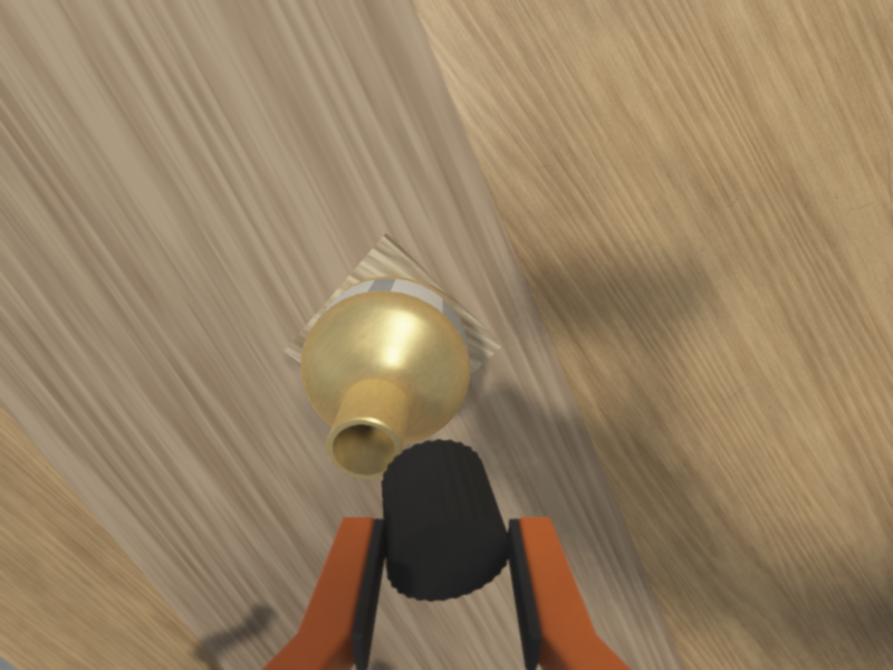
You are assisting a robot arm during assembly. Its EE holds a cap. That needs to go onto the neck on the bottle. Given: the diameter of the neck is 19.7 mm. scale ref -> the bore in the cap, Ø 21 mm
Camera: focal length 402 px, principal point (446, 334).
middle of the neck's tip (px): (364, 450)
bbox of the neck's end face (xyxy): [325, 418, 402, 480]
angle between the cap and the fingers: 12°
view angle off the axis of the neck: 40°
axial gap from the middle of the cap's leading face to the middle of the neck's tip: 5.4 mm
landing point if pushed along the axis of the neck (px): (434, 464)

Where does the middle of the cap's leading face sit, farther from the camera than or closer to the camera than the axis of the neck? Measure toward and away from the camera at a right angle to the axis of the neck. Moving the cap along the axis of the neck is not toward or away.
farther

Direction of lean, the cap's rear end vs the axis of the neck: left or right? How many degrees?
right, 11°

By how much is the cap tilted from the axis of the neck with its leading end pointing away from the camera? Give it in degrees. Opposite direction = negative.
-3
